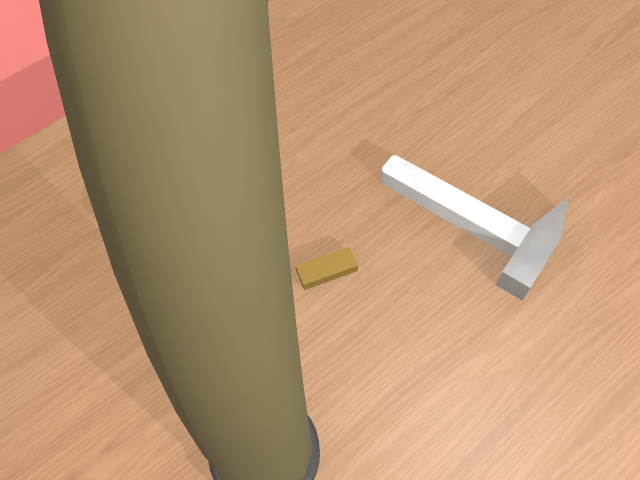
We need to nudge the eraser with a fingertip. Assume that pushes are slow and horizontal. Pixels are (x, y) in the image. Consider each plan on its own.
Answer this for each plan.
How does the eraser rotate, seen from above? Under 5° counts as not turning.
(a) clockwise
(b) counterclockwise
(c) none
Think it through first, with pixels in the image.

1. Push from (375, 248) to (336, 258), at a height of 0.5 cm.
Center of mass: (326, 268)
Looking along the push, its line passes 0.8 cm right of the center of mass.
Pushing on the right turns it counterclockwise.
Answer: b

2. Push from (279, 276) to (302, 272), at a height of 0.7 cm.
Center of mass: (326, 268)
The line of the push goes through the center of mass.
That leaves almost no lever to turn it.
Answer: c

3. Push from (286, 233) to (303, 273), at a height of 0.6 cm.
Center of mass: (326, 268)
Looking along the push, its line passes 2.3 cm right of the center of mass.
Pushing on the right turns it counterclockwise.
Answer: b

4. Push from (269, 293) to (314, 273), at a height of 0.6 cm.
Center of mass: (326, 268)
The line of the push goes through the center of mass.
That leaves almost no lever to turn it.
Answer: c

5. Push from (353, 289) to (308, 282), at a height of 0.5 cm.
Center of mass: (326, 268)
Looking along the push, its line passes 1.7 cm left of the center of mass.
Pushing on the left turns it clockwise.
Answer: a

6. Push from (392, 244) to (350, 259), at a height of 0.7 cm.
Center of mass: (326, 268)
The line of the push goes through the center of mass.
That leaves almost no lever to turn it.
Answer: c
